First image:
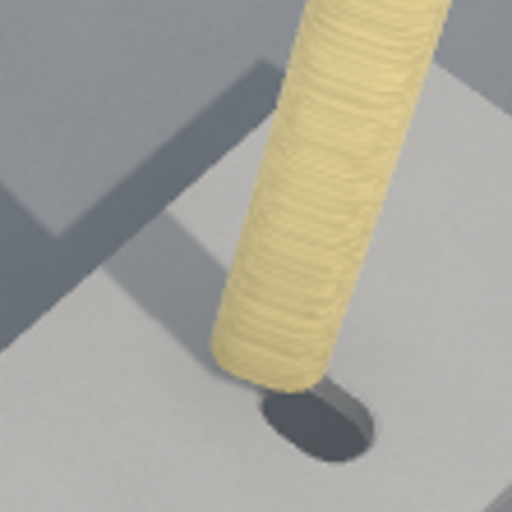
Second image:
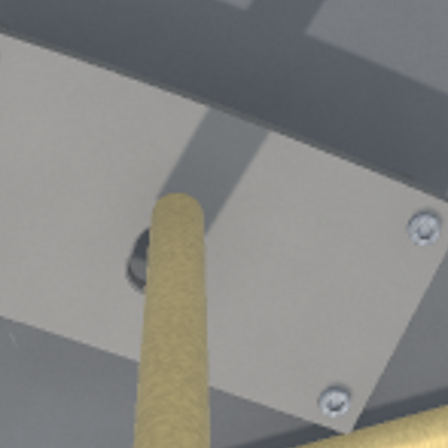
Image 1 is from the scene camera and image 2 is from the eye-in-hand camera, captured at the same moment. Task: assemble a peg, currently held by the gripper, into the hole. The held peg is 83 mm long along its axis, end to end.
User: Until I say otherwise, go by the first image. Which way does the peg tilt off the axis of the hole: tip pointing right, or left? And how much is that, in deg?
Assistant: 0 deg
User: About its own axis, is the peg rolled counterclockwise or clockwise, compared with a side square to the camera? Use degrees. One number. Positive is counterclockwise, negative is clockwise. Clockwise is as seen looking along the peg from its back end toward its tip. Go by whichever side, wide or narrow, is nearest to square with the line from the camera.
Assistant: -5
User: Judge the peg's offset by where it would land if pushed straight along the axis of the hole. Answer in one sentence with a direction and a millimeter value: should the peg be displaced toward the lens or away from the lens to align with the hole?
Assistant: It should be displaced 4 mm toward the lens.
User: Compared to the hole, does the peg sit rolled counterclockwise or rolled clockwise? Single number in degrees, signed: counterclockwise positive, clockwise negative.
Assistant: 21
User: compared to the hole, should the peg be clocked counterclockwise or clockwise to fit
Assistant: clockwise
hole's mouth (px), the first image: [317, 412]
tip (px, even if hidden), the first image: [268, 353]
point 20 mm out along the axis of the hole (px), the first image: [357, 295]
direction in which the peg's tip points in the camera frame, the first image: [-0.02, 0.46, 0.89]
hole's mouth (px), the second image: [158, 260]
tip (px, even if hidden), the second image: [177, 227]
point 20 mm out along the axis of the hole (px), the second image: [154, 314]
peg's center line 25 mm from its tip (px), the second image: [175, 293]
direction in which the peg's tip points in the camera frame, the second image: [0.01, -0.59, 0.81]
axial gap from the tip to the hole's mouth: 2 mm
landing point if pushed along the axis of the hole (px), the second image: [177, 222]
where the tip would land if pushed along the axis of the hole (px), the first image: [264, 365]
